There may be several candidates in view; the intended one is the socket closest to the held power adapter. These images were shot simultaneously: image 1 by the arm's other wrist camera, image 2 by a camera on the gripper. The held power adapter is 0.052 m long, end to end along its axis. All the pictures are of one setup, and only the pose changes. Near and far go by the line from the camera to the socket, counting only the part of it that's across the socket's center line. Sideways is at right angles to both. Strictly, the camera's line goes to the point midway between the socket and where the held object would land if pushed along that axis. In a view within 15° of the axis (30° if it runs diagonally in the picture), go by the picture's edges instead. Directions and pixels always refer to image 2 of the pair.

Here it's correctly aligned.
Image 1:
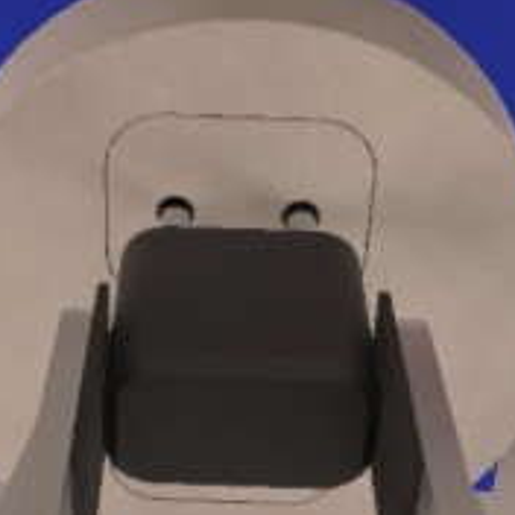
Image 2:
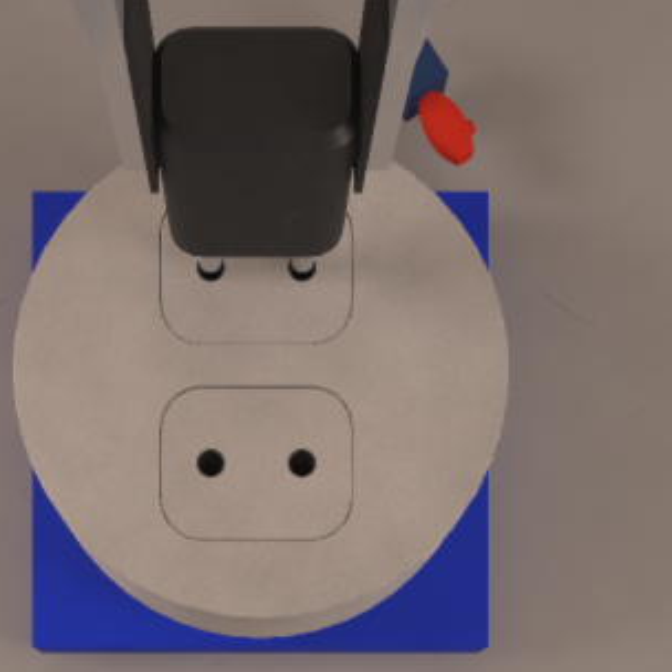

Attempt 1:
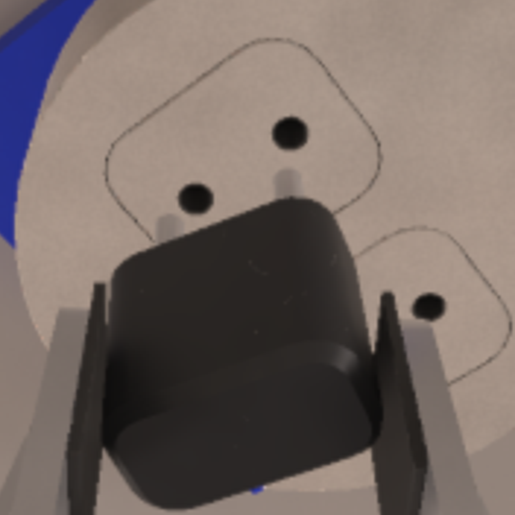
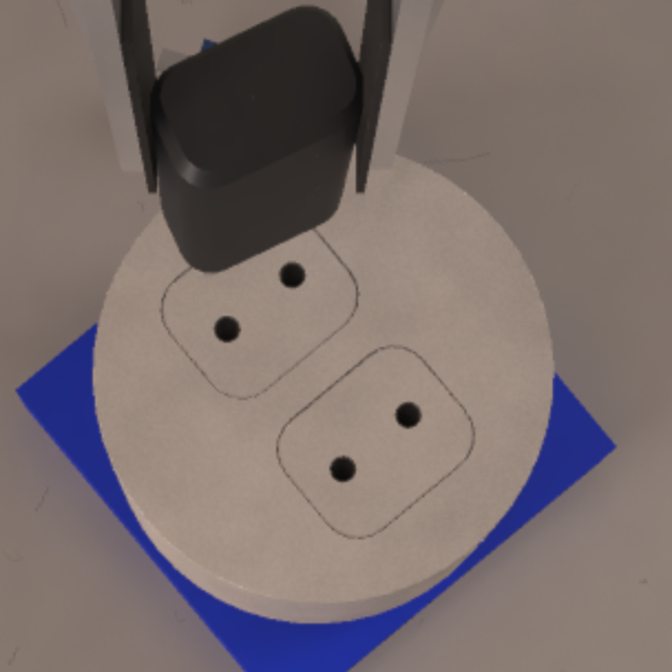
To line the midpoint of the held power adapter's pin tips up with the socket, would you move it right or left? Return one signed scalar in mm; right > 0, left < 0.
2

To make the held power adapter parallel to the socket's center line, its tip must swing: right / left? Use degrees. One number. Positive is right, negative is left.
2.2

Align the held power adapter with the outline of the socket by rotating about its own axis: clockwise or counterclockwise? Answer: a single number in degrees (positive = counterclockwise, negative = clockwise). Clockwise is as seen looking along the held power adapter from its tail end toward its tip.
14.2

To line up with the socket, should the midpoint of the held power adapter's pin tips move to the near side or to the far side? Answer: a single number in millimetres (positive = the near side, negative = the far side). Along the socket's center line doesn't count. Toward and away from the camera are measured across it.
3
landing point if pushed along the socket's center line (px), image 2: (248, 290)

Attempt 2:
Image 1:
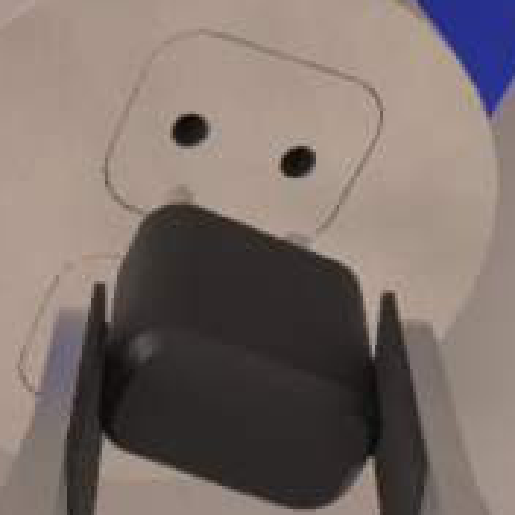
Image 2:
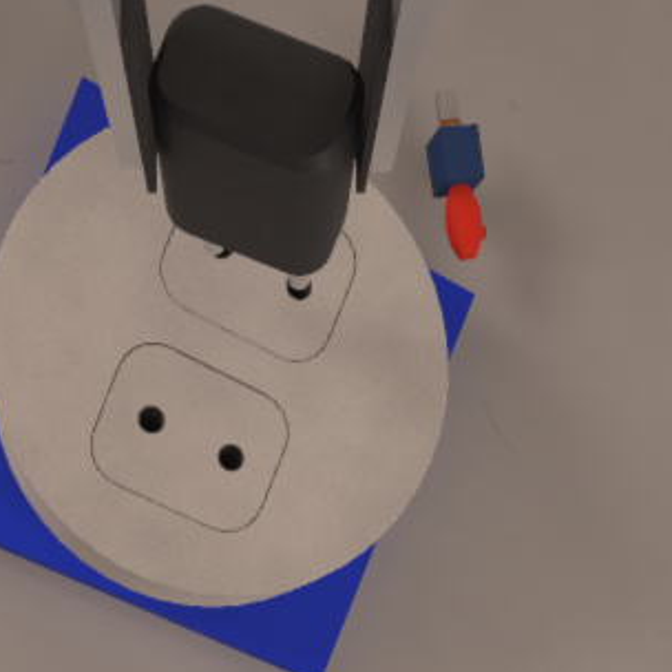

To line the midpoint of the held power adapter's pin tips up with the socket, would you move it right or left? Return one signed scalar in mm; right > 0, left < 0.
1

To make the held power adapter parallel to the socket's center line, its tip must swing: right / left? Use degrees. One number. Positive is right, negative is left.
-13.4

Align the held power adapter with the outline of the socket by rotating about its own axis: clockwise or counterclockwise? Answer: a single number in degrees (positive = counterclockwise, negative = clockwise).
0.3

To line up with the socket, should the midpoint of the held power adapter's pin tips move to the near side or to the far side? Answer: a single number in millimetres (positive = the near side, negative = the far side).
-6
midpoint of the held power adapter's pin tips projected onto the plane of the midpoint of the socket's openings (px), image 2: (244, 287)

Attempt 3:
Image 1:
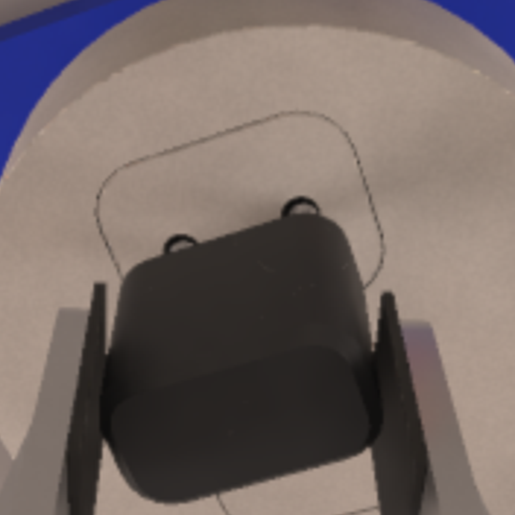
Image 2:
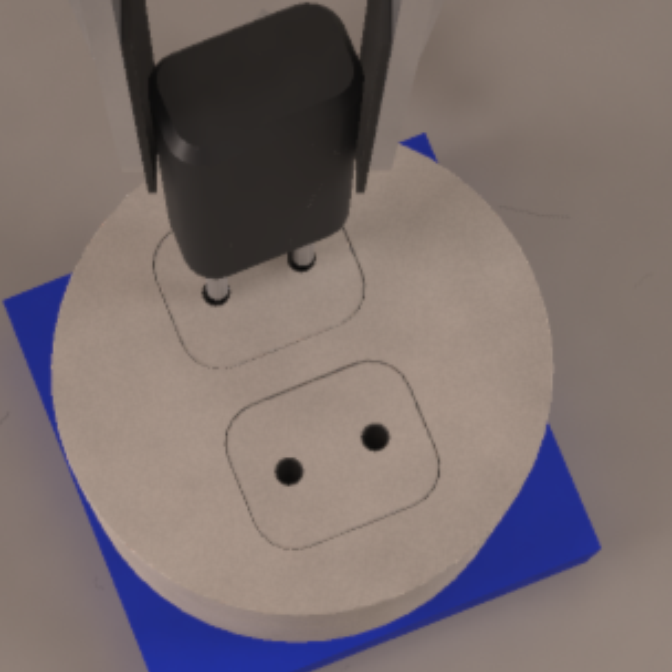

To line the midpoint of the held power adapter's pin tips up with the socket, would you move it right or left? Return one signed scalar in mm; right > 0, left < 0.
0

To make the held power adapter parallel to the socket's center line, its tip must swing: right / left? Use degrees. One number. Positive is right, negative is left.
0.0

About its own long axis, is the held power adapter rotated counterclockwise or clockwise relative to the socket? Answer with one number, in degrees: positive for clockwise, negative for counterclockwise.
0.0

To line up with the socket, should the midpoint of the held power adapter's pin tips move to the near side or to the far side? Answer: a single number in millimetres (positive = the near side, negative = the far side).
0
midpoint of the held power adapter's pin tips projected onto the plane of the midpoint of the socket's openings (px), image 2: (260, 275)
